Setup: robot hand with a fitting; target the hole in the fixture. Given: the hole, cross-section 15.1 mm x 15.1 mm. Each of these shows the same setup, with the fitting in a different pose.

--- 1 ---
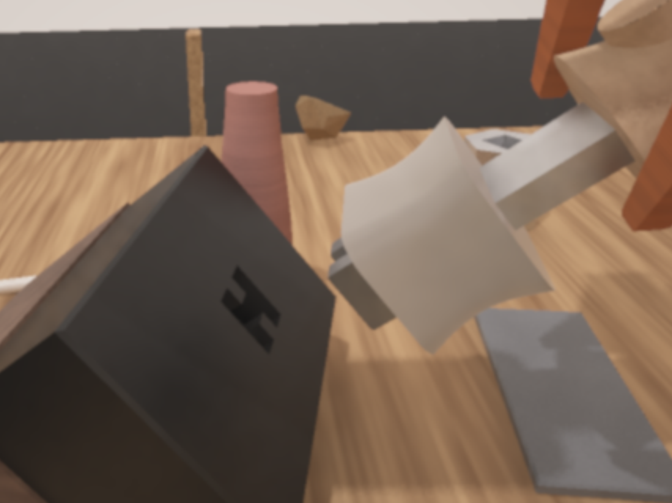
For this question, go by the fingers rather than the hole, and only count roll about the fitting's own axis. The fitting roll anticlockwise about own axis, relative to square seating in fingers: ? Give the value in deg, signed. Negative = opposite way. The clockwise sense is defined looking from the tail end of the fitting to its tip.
-22
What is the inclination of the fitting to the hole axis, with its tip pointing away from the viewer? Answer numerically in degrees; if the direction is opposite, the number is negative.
-2
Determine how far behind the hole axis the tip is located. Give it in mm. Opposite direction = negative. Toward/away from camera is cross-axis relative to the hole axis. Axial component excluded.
2.6
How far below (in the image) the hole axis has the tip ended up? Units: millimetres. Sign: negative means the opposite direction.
6.4
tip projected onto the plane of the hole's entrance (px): (273, 331)
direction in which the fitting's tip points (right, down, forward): [-0.75, 0.52, 0.41]

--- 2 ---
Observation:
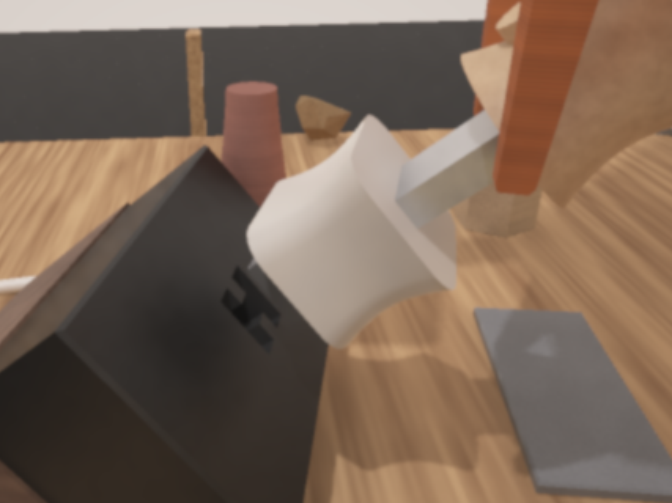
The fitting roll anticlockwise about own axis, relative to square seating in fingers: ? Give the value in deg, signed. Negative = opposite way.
0
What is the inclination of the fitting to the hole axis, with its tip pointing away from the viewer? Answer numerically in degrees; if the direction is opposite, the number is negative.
3
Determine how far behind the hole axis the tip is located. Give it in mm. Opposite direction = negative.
-0.7
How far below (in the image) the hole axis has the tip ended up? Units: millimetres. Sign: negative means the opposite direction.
-2.2
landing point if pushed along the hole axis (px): (245, 300)
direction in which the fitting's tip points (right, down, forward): [-0.71, 0.50, 0.49]

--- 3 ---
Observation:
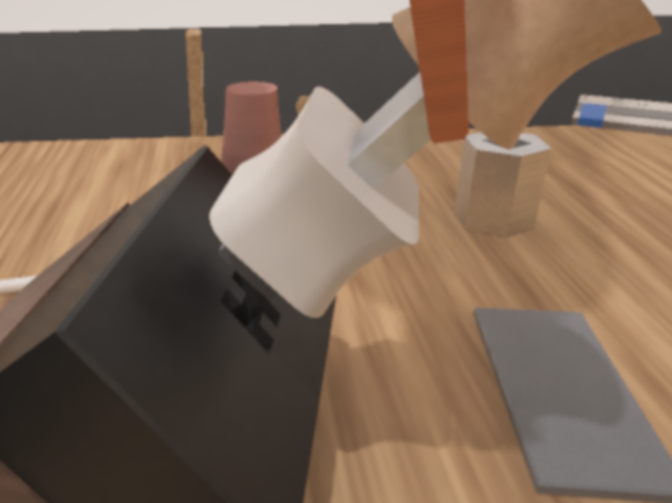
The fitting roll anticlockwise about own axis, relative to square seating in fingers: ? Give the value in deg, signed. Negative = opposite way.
0
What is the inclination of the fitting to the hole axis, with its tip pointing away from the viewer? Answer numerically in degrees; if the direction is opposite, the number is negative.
4
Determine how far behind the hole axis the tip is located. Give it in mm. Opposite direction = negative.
0.0
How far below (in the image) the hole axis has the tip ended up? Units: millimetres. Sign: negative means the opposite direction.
-8.5
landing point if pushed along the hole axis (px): (230, 274)
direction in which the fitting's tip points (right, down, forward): [-0.64, 0.59, 0.50]

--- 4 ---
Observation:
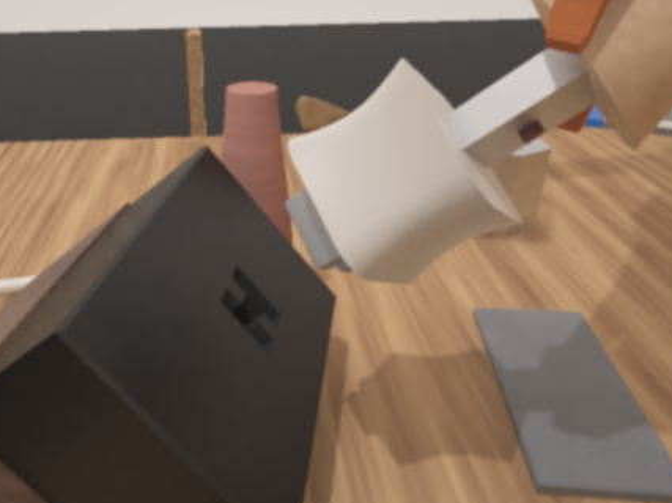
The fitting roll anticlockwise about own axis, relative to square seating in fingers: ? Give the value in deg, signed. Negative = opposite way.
-1
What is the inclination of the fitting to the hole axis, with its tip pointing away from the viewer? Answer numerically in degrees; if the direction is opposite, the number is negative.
-1
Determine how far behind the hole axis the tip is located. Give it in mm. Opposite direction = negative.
-2.5
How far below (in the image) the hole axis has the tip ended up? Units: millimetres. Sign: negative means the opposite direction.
-4.8
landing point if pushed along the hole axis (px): (235, 292)
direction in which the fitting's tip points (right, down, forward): [-0.75, 0.50, 0.44]

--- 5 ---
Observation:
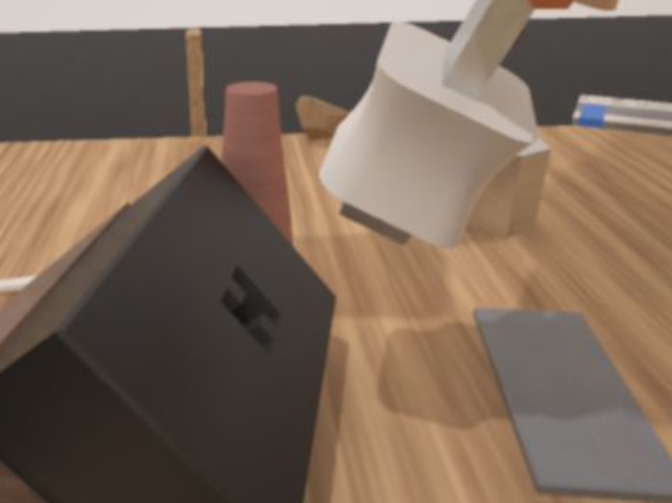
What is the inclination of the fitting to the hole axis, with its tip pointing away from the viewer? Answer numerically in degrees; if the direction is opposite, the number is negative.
17
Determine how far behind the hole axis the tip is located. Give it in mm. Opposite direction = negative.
11.1
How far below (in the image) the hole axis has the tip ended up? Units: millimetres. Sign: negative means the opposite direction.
-3.2
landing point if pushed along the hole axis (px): (264, 283)
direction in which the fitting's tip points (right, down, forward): [-0.34, 0.72, 0.61]

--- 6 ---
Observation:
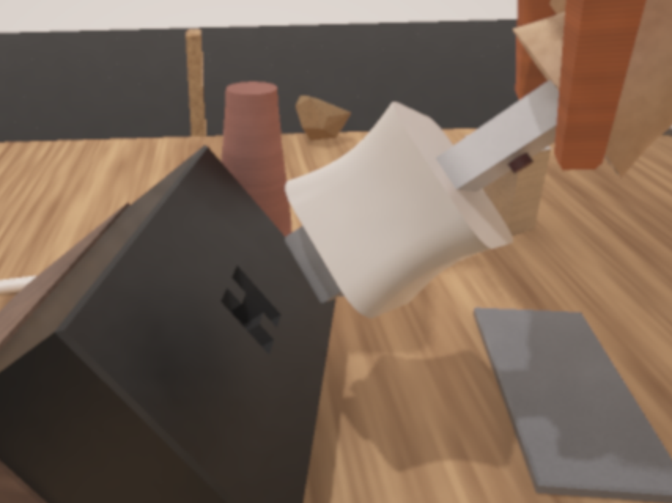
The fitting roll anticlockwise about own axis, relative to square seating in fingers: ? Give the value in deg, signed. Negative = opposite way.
-29
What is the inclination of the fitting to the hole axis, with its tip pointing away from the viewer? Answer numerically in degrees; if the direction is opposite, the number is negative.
1
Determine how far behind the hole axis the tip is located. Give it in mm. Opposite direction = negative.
0.1
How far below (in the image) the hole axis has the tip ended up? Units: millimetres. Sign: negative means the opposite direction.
0.0
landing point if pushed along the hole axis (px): (252, 308)
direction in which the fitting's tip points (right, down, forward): [-0.72, 0.52, 0.45]

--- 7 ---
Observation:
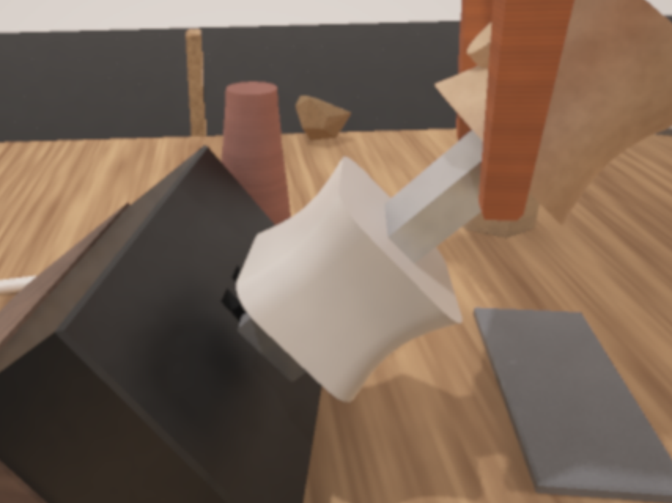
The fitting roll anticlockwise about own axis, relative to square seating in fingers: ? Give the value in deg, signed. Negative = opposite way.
0
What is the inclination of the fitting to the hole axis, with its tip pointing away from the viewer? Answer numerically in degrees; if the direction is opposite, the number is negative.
-3
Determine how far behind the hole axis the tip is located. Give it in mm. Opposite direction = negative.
-10.1
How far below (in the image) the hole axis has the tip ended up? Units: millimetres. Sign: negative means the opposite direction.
6.6
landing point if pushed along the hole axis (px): (248, 349)
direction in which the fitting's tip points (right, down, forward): [-0.68, 0.62, 0.38]

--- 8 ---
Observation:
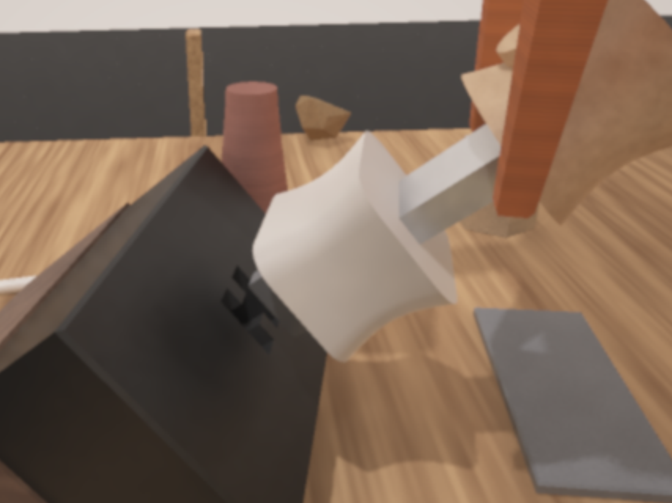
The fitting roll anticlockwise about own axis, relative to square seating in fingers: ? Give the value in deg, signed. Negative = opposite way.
0
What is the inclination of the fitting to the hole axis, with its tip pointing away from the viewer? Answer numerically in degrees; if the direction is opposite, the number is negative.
0
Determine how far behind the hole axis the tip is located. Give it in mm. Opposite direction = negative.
0.0
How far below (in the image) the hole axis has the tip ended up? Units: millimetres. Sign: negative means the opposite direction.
0.0
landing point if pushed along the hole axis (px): (252, 308)
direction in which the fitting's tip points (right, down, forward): [-0.74, 0.51, 0.45]
